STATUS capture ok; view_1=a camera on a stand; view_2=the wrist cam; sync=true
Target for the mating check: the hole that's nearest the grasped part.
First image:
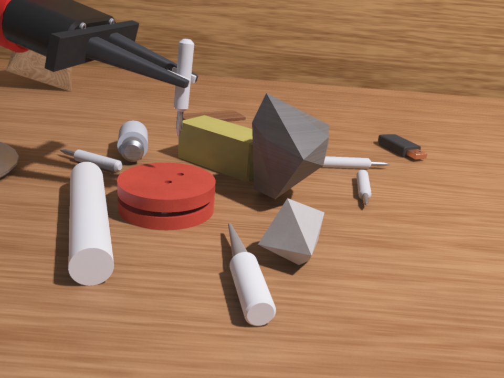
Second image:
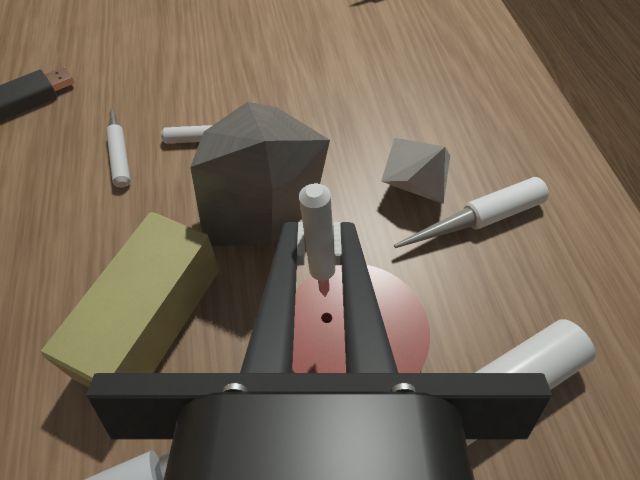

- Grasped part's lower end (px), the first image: (178, 136)
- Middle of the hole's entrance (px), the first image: (180, 174)
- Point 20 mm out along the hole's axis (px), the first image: (181, 143)
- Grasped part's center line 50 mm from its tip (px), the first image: (185, 52)
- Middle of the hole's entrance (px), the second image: (326, 317)
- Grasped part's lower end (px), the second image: (325, 296)
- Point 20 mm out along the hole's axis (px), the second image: (327, 295)
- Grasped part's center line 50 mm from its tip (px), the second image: (316, 207)
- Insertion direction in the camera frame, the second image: [0.00, 0.54, 0.84]
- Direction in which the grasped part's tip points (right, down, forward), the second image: [0.06, 0.58, 0.81]
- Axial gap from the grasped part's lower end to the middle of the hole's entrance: 23.6 mm
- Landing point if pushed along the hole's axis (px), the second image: (324, 323)
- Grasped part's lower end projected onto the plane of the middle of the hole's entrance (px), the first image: (177, 173)

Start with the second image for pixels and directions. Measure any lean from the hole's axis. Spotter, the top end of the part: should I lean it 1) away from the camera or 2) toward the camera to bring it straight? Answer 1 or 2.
2

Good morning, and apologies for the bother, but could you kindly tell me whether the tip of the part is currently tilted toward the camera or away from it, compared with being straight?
Toward

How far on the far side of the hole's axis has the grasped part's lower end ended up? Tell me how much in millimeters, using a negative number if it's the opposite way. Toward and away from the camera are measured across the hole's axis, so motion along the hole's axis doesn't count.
-2.2

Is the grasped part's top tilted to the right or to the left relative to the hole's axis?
Left

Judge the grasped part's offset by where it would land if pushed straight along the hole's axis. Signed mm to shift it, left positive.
-0.8 mm

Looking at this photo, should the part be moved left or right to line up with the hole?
It should be moved right.
